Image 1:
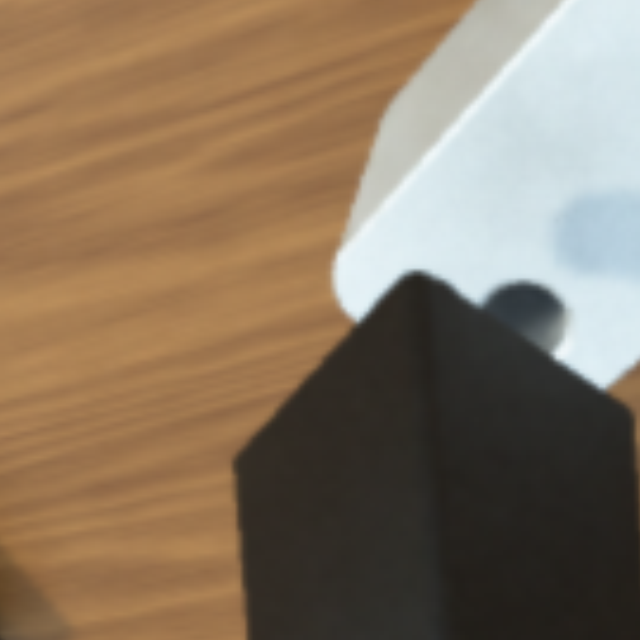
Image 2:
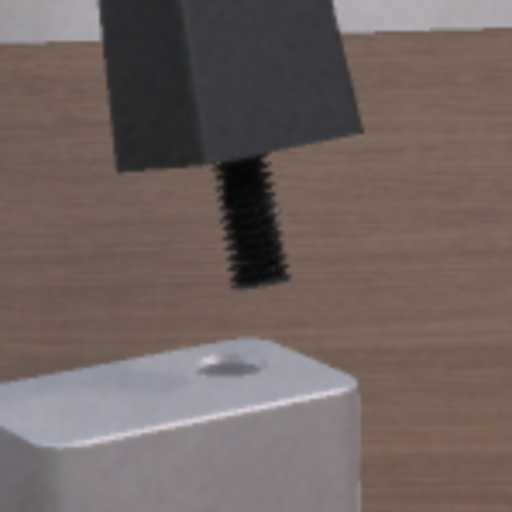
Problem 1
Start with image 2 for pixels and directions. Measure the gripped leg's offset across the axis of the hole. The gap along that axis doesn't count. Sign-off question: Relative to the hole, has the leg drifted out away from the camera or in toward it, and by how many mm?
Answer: In toward the camera, 14.1 mm
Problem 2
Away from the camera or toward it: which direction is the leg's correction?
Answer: Away from the camera.
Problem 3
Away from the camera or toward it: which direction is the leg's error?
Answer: Toward the camera.
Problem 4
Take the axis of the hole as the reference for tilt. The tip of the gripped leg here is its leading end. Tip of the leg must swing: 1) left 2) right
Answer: 1
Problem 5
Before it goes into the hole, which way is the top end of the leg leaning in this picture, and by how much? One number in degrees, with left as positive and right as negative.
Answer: 8.0°
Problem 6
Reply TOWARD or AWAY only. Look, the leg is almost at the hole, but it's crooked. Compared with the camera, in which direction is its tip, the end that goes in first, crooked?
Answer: TOWARD
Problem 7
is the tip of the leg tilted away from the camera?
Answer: no
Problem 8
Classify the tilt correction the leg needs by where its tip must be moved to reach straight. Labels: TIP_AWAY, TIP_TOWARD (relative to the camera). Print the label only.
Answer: TIP_AWAY
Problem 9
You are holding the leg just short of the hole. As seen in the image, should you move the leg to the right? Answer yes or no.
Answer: No
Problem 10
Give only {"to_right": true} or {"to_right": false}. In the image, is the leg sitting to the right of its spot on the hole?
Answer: {"to_right": true}
